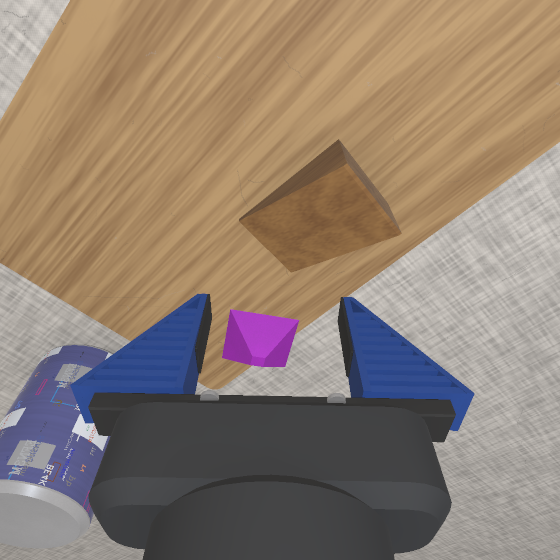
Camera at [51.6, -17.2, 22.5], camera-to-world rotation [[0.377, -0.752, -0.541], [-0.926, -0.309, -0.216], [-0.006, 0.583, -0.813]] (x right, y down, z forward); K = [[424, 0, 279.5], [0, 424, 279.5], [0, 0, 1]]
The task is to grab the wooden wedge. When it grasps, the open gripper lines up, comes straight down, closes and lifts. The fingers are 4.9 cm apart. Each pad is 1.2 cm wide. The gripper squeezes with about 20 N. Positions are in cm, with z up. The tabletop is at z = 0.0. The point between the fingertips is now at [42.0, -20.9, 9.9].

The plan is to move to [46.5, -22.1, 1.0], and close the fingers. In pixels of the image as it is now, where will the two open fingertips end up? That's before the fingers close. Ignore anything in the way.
[284, 136] and [381, 139]

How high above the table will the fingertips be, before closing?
1.0 cm

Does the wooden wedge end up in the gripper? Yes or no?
No
